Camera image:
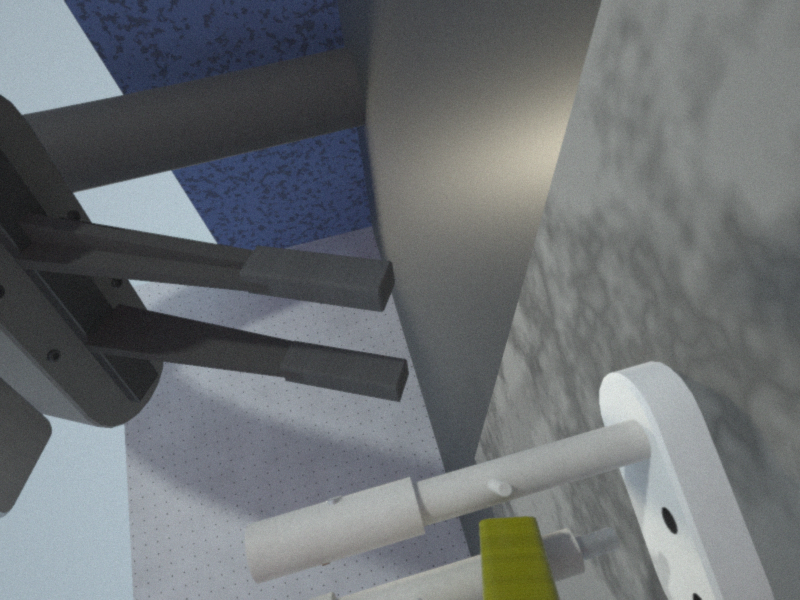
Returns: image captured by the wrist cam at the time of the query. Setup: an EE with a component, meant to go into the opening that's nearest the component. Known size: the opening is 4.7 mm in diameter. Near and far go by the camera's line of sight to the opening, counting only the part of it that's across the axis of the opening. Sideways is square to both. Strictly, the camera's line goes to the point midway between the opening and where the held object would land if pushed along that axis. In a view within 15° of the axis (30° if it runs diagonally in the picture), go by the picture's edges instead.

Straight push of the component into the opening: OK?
Yes. It's lined up and straight, so guide it straight in.
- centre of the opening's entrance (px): (669, 520)
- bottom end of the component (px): (614, 538)
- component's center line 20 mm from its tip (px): (512, 569)
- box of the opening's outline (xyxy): [661, 507, 677, 533]
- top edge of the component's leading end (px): (609, 526)
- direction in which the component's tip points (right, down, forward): [0.96, -0.25, 0.08]
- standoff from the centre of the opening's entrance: 11.1 mm
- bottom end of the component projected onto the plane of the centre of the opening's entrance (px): (669, 520)
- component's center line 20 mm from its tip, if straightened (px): (512, 569)
